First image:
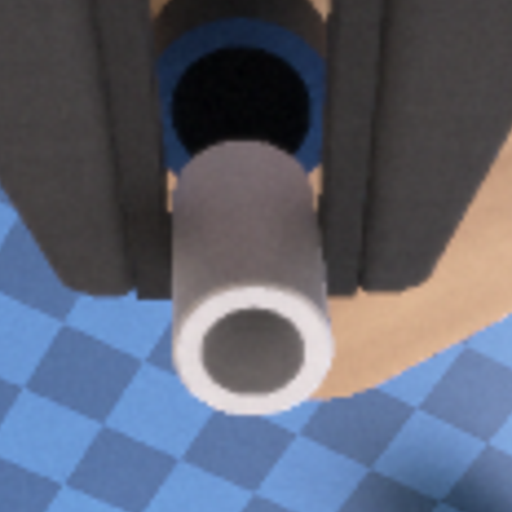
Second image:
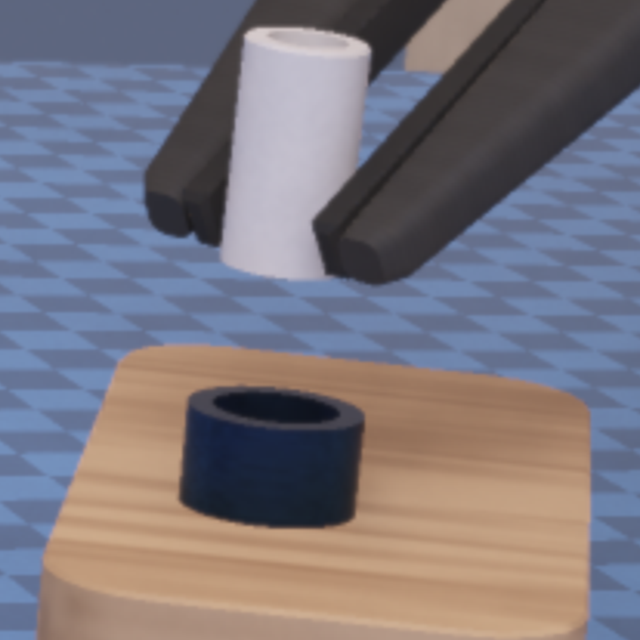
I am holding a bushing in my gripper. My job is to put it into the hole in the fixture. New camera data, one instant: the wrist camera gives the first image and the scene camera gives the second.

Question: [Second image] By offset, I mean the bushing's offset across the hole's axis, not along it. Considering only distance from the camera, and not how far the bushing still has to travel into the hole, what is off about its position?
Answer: It is too close to the camera
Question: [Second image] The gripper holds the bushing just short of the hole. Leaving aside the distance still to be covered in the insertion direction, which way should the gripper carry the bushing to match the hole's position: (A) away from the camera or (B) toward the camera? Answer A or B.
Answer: A
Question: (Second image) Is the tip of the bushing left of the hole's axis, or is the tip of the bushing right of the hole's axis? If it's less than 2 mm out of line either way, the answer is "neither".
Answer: neither
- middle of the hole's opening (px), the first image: (241, 112)
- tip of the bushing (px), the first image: (243, 206)
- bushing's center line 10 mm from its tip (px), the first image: (250, 305)
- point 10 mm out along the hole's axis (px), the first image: (243, 198)
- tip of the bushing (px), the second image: (282, 264)
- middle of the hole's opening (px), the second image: (276, 407)
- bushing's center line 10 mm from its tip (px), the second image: (300, 107)
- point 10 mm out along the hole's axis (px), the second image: (291, 253)
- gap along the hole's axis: 9.3 mm
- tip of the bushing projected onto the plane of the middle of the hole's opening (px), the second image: (268, 409)
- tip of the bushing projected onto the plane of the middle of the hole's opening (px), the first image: (241, 125)
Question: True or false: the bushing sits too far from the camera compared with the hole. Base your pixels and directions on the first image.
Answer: True
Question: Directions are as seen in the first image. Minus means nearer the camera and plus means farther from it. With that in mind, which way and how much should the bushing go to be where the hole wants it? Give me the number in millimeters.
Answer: -0.8 mm
